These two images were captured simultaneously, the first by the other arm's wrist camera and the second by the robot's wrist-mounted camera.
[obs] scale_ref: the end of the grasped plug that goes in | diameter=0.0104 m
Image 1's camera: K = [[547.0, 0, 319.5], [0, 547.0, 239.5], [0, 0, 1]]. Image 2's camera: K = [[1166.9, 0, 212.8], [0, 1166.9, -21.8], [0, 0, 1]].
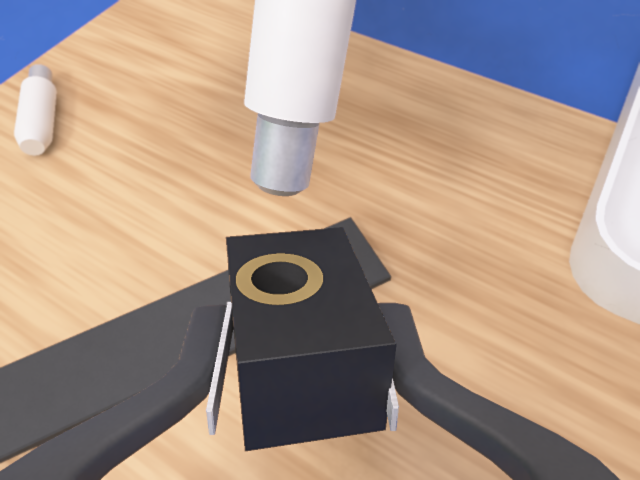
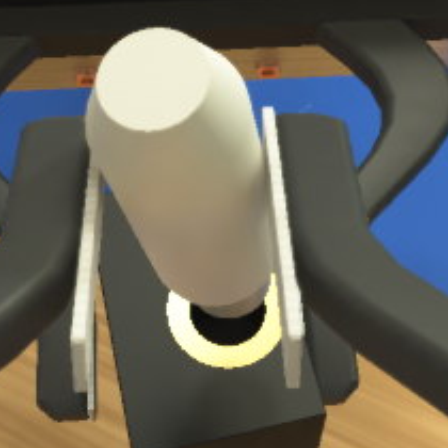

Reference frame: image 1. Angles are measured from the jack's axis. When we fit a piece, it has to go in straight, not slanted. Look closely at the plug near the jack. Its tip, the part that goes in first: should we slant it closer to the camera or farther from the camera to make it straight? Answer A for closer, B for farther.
B

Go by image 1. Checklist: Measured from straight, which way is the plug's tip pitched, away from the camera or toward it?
The tip is pitched 5° toward the camera.

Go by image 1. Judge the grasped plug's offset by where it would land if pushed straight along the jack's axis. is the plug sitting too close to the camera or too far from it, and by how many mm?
too far from the camera, 3.4 mm

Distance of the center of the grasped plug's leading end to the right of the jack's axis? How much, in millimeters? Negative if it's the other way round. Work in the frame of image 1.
0.2

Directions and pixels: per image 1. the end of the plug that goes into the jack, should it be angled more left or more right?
right
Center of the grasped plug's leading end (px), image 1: (278, 188)
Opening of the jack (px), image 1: (279, 277)
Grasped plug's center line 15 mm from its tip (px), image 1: (290, 103)
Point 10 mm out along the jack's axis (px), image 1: (278, 231)
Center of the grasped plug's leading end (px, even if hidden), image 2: (231, 279)
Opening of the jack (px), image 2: (227, 308)
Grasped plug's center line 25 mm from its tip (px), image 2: (201, 203)
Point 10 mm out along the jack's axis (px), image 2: (228, 277)
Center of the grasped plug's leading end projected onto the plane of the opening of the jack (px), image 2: (228, 332)
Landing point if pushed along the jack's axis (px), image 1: (280, 267)

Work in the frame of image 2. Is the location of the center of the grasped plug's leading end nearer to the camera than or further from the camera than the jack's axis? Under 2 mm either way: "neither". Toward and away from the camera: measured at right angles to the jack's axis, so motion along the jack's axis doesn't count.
Nearer

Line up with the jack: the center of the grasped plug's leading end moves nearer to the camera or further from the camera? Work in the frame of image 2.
Further
